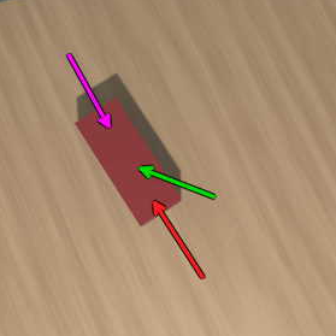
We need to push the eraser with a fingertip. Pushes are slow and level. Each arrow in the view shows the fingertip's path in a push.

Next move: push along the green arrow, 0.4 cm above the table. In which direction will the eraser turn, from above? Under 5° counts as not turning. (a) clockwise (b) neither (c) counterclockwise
a
